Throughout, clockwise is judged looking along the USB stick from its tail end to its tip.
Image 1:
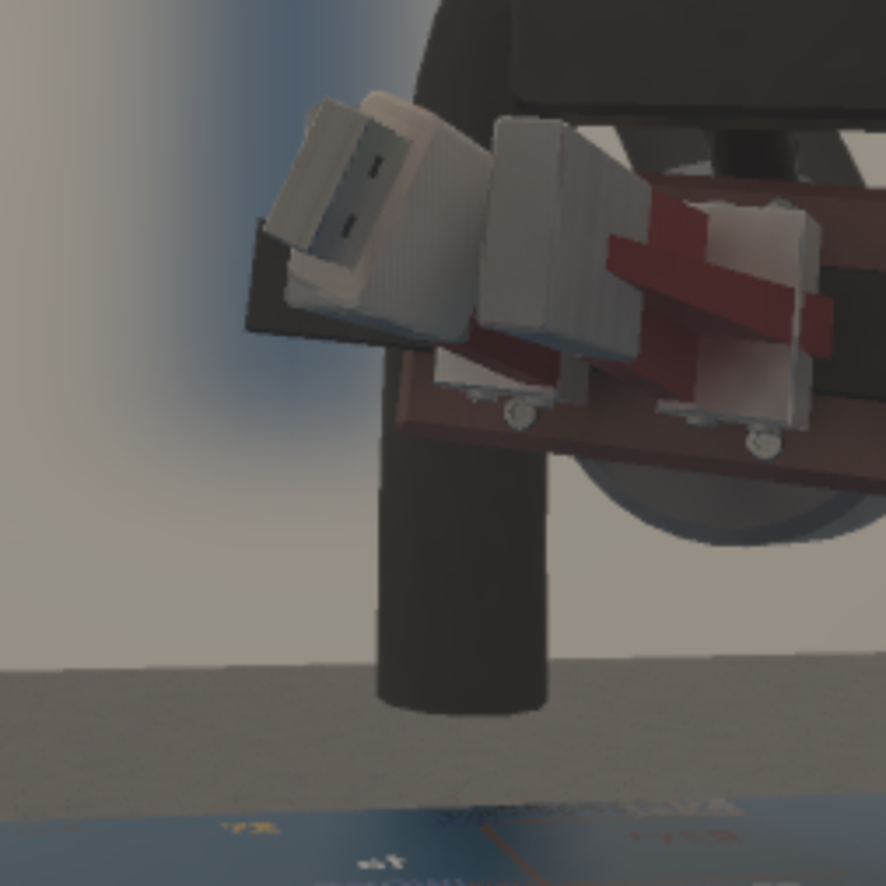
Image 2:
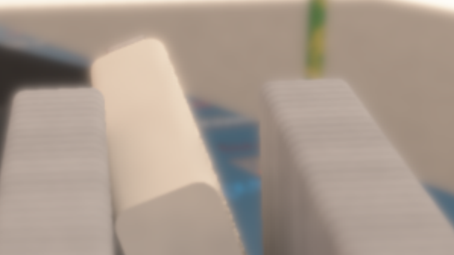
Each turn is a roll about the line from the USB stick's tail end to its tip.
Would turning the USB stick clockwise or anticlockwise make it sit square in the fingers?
clockwise
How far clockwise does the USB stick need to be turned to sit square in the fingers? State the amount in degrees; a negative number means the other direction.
+19
